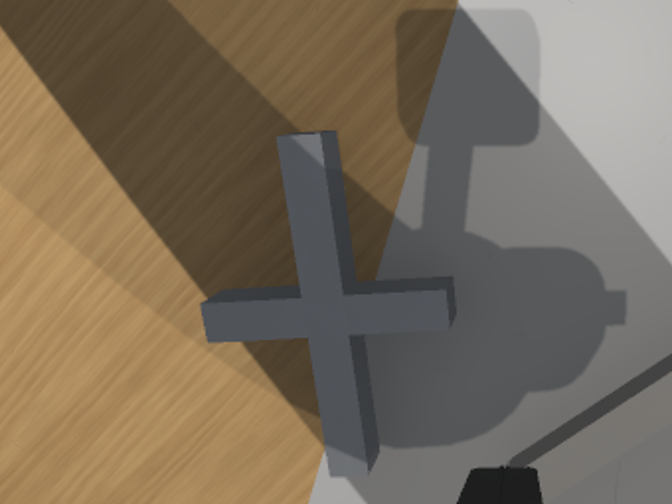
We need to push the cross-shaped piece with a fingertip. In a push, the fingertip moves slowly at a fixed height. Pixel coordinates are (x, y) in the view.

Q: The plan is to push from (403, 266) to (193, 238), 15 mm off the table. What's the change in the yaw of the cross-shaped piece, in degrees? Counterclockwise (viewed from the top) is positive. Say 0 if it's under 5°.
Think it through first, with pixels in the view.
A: In the view, it goes mostly left.
The center of mass is at (333, 308). Projected to the push's height, it's at (329, 313).
The push's line passes above the center of mass.
Pushing left, above the center of mass, turns it counterclockwise.
Answer: 44
